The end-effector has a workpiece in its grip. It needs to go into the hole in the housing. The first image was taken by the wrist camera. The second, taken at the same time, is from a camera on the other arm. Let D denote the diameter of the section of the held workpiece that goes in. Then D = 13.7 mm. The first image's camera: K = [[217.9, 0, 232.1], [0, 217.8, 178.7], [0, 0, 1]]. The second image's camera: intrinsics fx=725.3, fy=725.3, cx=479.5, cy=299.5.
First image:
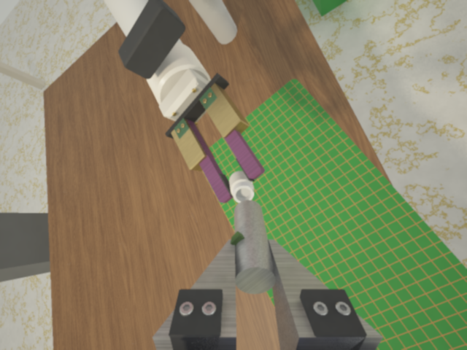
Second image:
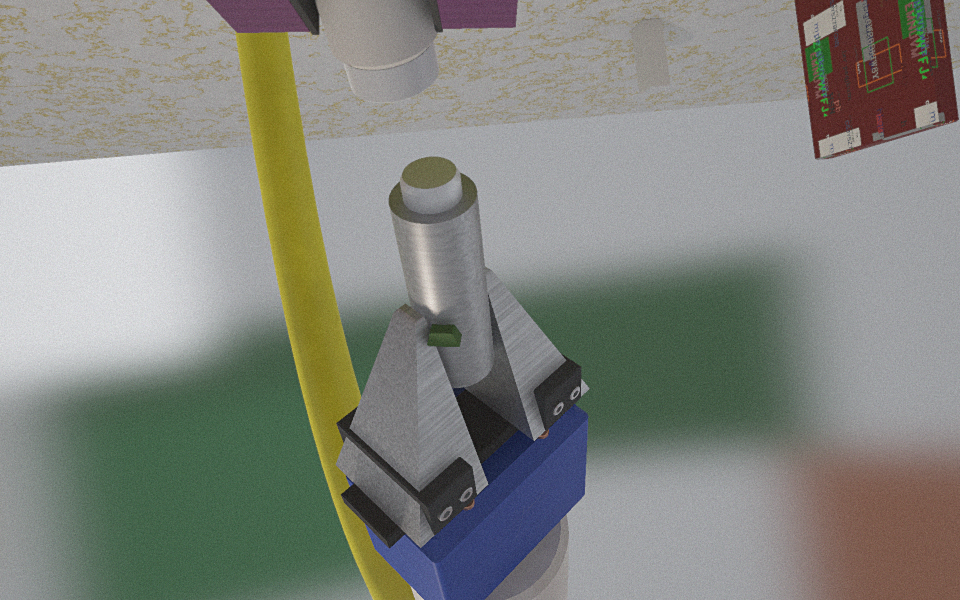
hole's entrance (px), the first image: (243, 194)
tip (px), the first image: (247, 206)
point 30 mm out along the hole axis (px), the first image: (248, 216)
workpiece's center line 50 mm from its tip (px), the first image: (252, 258)
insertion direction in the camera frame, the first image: [-0.09, -0.47, 0.88]
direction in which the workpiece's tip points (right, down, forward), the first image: [0.00, -0.47, 0.88]
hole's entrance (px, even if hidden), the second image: (395, 77)
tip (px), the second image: (429, 172)
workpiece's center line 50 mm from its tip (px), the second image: (453, 324)
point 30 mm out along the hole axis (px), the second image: (424, 190)
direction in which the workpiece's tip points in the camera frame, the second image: [-0.08, -0.70, -0.71]
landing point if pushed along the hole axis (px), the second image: (407, 83)
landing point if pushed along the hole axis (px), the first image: (243, 191)
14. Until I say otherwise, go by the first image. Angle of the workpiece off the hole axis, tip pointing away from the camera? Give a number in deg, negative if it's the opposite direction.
1
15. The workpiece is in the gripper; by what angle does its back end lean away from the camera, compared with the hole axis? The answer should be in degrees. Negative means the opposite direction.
-1
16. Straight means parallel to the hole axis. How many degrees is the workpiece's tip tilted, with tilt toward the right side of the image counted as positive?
5°
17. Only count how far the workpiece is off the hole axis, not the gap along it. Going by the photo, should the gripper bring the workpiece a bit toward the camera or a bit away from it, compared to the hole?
A bit away from the camera, 3.7 mm.
